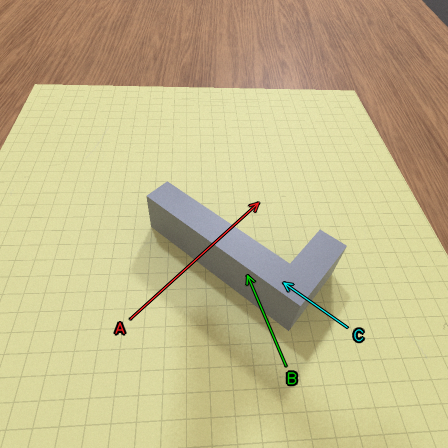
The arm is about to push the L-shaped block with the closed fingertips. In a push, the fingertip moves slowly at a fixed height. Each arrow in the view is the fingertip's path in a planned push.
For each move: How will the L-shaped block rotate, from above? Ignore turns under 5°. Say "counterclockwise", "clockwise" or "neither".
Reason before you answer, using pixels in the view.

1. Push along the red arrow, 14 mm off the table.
Center of mass: (243, 255)
Path: (130, 318) to (258, 203)
Looking along the push, its line passes 15 mm left of the center of mass.
Pushing on the left turns it clockwise.
Answer: clockwise
